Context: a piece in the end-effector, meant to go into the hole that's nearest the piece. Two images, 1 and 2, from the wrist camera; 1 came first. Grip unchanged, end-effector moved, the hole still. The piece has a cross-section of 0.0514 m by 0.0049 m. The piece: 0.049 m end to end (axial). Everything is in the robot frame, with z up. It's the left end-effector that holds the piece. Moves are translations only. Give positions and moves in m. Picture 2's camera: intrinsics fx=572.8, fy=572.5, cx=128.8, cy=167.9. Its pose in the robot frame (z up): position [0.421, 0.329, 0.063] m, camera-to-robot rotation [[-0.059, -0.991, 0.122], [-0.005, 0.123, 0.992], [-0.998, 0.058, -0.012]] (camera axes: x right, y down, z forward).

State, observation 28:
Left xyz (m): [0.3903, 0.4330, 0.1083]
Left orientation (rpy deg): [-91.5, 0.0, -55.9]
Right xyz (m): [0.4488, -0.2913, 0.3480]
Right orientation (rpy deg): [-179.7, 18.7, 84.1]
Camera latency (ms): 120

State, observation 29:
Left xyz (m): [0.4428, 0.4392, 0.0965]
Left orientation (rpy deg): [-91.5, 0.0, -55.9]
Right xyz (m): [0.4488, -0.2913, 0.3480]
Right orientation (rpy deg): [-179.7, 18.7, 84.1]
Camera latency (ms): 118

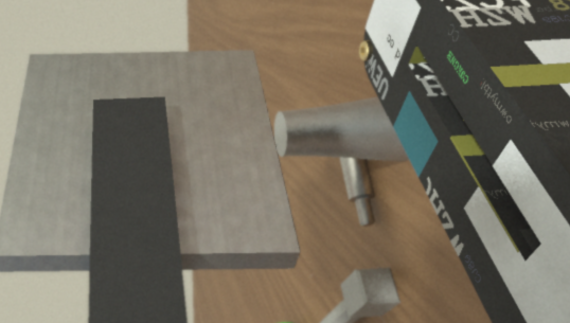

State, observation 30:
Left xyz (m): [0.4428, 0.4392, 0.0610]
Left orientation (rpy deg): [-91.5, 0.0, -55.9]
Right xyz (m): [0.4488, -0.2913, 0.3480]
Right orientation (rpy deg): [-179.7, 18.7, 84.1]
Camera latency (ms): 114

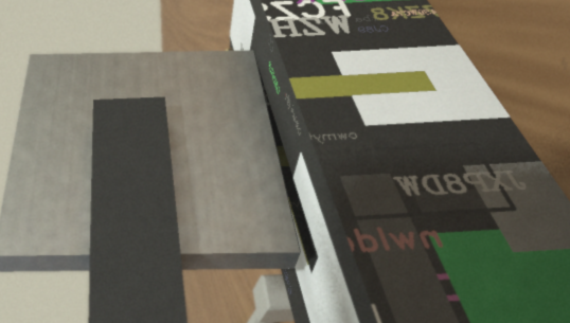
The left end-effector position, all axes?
[0.4428, 0.4392, 0.0610]

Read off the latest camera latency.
114 ms
